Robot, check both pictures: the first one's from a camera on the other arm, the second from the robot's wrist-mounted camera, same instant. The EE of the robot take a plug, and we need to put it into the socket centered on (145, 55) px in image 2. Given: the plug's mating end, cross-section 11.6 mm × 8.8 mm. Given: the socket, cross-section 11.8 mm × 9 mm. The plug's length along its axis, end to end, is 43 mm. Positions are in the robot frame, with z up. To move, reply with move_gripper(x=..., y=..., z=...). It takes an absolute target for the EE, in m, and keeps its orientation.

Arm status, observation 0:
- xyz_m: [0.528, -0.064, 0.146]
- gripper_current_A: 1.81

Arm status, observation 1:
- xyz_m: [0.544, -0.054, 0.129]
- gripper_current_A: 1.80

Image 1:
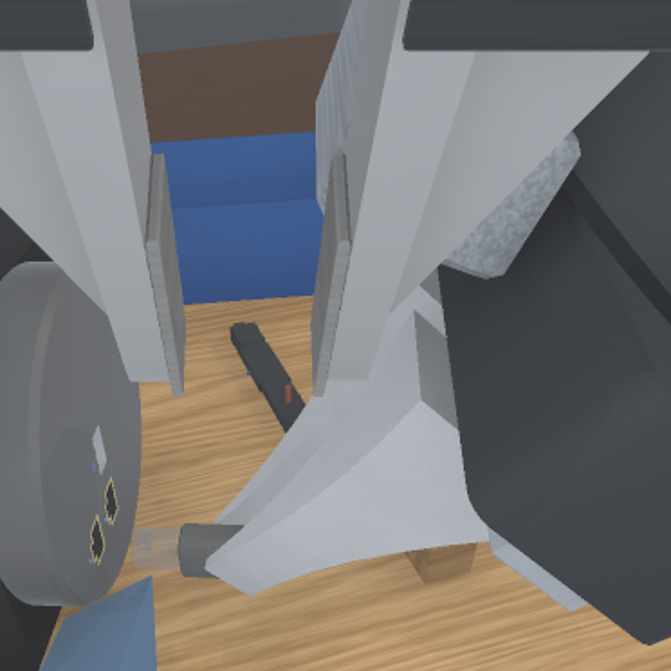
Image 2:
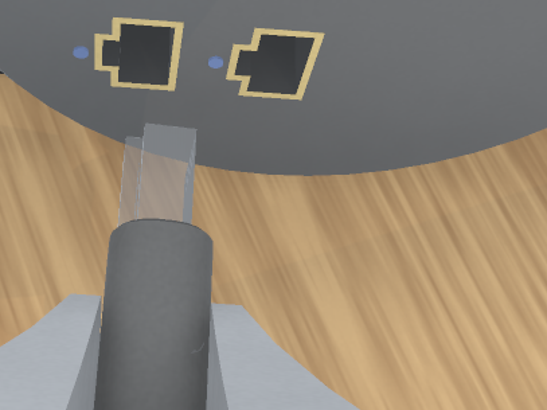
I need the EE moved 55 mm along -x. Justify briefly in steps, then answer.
Now at [0.544, -0.054, 0.129]
Move by [-0.055, 0.000, 0.000]
x: 0.544 - 0.055 = 0.489
y: -0.054 + 0.000 = -0.054
z: 0.129 + 0.000 = 0.129
So: move_gripper(x=0.489, y=-0.054, z=0.129)
